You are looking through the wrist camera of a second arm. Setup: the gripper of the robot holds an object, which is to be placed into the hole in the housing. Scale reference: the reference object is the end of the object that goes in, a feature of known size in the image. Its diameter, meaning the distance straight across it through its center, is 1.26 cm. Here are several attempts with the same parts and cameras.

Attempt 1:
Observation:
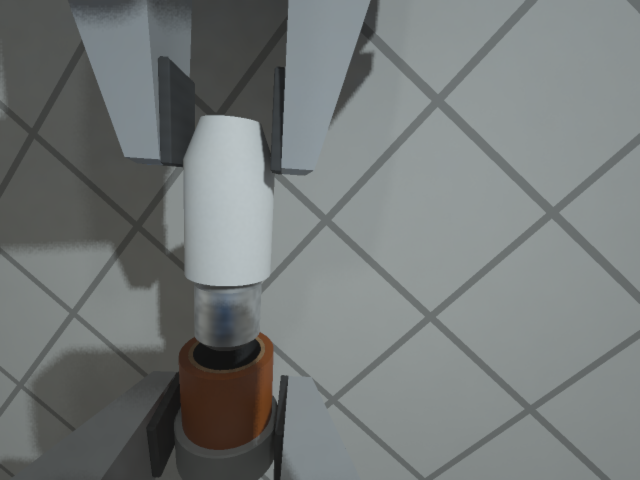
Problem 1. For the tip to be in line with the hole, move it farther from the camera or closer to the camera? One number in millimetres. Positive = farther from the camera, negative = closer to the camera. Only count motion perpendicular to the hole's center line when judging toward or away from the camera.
0.0
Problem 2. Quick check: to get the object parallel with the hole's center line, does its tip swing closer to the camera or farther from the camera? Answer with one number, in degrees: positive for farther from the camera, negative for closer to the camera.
2
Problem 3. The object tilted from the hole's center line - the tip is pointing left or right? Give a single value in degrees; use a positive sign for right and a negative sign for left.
-1
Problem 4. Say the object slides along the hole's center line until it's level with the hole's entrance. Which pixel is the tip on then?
(227,349)

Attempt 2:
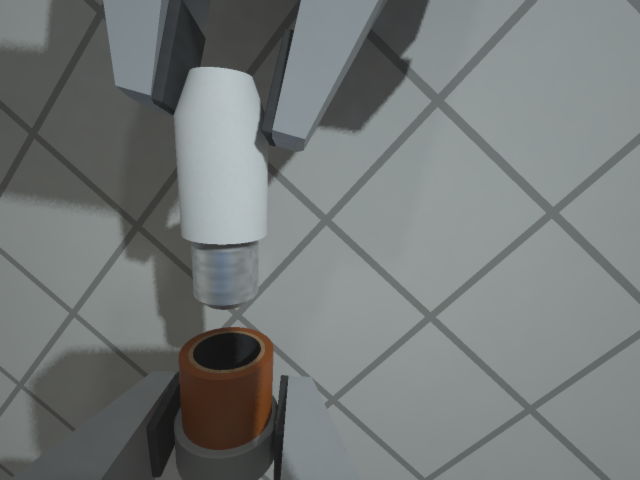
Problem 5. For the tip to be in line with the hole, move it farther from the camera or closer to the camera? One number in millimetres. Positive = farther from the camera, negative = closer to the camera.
-3.2
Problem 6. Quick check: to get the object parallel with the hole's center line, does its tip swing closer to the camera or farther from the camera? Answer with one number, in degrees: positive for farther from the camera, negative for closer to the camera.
-2
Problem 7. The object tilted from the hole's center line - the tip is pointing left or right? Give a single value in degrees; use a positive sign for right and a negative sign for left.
1
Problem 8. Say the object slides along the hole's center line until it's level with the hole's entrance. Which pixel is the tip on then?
(227,341)

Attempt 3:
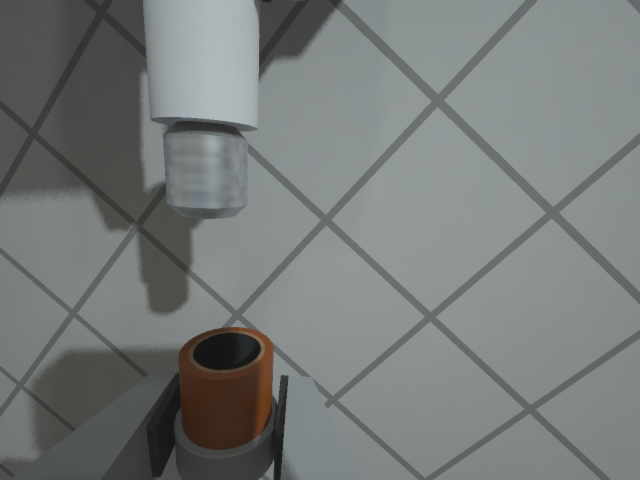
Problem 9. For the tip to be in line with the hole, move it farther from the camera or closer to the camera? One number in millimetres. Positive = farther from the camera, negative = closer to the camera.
3.7
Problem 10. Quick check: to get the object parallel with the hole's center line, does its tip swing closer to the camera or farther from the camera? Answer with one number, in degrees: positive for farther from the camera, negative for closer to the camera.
0
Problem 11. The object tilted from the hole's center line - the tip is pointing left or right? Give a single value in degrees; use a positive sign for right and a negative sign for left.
0
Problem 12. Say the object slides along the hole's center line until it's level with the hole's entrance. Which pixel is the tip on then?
(212,362)
